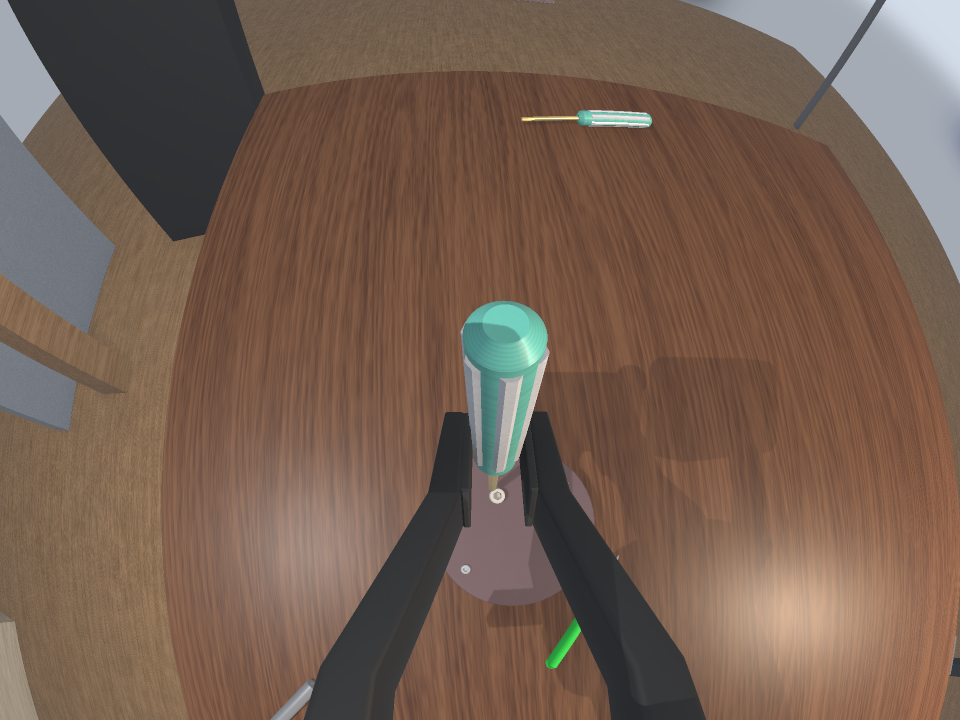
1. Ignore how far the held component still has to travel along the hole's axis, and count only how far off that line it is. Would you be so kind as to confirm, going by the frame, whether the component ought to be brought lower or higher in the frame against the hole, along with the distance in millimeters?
Lower, 3 mm
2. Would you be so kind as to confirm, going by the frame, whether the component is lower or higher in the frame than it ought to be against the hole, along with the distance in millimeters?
Higher, 3 mm
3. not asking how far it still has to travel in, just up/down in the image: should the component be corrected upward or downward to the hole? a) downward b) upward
a
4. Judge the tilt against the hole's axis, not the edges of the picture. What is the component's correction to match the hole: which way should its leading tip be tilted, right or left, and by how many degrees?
Left, 4 degrees
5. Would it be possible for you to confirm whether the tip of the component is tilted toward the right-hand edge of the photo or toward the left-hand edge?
It is tilted toward the right-hand edge.
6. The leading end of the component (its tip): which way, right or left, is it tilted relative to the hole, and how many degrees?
Right, 4°
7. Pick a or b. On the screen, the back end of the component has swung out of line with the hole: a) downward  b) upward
b
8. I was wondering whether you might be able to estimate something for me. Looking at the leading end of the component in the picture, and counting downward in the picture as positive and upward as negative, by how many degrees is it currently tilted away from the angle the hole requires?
+9°
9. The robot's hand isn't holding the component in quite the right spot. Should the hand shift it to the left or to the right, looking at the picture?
It should shift it to the right.
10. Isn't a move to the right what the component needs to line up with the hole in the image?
Yes
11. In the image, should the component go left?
No
